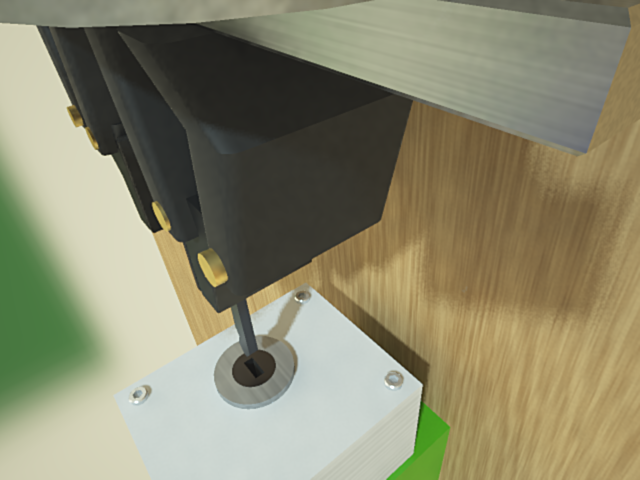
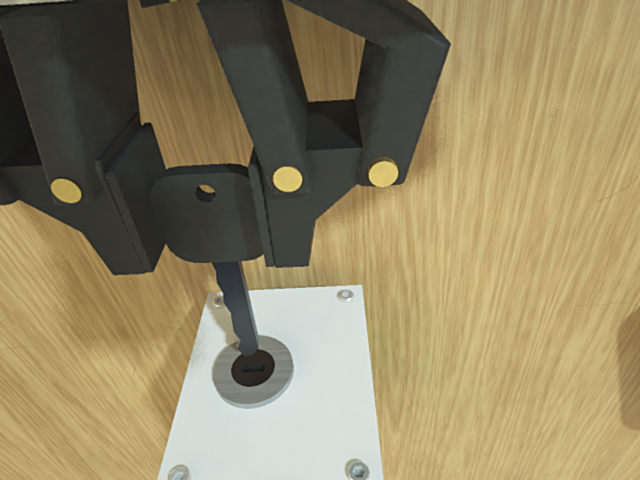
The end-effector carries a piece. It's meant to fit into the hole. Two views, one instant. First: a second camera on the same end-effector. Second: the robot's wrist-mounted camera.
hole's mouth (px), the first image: (253, 367)
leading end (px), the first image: (249, 351)
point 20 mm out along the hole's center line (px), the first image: (241, 320)
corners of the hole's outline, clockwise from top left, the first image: (243, 363), (252, 357), (264, 372), (255, 378)
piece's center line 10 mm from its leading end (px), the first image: (243, 327)
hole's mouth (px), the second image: (253, 367)
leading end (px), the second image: (248, 351)
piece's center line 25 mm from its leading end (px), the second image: (231, 285)
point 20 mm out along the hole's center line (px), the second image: (240, 320)
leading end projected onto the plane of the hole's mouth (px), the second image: (253, 367)
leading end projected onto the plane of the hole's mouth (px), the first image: (253, 367)
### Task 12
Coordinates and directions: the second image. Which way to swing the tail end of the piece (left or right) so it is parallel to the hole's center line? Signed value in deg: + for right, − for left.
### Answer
0
